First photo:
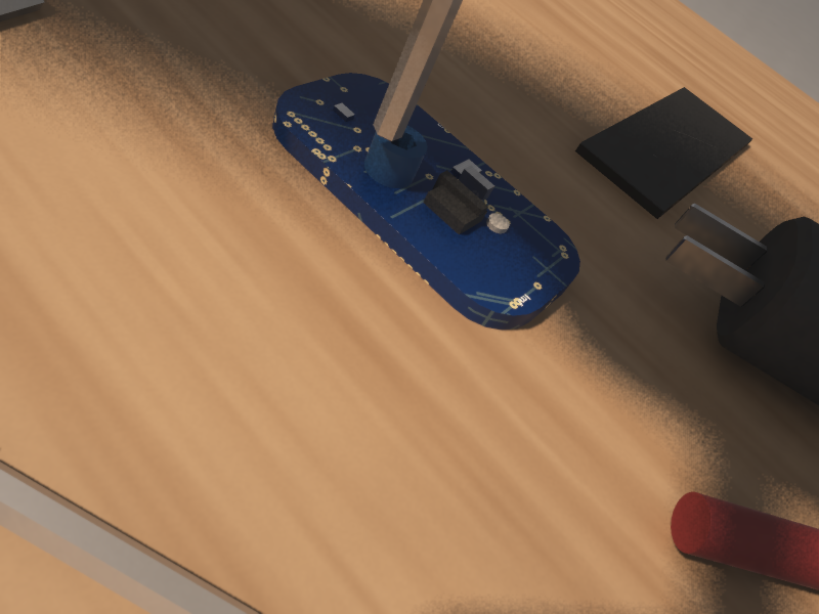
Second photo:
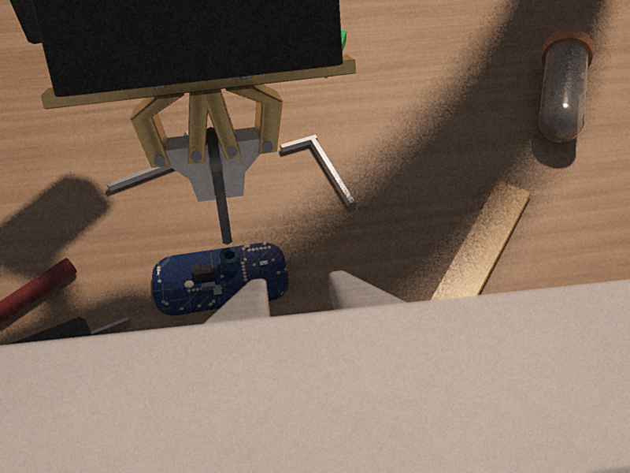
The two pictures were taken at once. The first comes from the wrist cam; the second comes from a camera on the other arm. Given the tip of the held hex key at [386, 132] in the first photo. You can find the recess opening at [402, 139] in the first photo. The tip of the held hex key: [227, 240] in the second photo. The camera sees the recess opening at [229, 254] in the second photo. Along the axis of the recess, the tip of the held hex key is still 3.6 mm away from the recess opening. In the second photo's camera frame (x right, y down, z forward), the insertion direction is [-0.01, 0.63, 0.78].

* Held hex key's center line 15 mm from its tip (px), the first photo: [419, 56]
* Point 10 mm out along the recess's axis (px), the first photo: [421, 93]
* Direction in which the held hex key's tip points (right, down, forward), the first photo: [-0.36, 0.63, 0.69]
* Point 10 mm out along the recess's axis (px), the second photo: [227, 242]
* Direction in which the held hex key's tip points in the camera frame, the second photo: [-0.02, 0.59, 0.80]
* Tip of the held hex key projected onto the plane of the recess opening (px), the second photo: [228, 245]
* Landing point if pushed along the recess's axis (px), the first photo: [380, 148]

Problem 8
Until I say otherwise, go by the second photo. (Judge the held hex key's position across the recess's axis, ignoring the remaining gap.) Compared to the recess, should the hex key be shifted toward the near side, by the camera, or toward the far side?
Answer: Toward the near side, 6 mm.

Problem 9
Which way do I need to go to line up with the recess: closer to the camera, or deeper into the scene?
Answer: Closer to the camera.

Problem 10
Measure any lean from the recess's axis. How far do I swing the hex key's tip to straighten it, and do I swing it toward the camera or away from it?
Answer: 2°, toward the camera

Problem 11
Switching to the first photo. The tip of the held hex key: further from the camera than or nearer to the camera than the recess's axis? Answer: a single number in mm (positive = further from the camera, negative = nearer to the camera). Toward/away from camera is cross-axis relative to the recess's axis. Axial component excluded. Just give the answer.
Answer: -5
